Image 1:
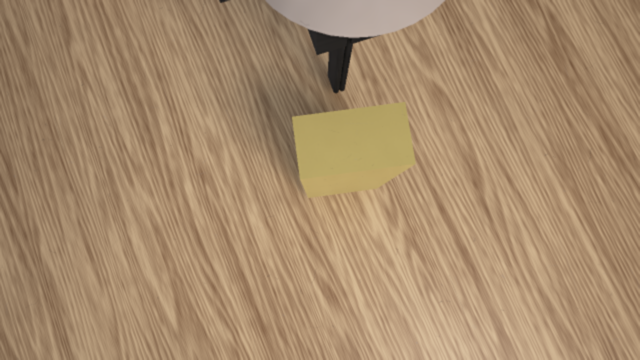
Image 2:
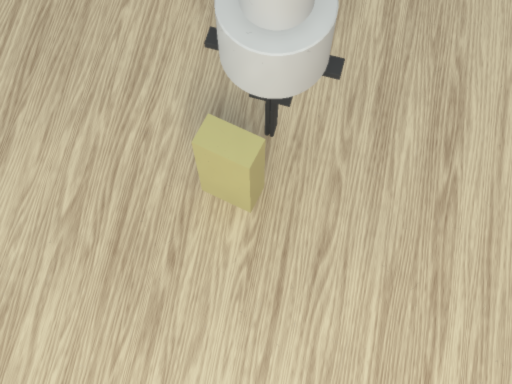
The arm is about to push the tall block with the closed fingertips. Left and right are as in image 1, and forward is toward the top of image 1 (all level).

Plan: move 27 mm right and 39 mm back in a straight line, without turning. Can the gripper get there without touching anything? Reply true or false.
false
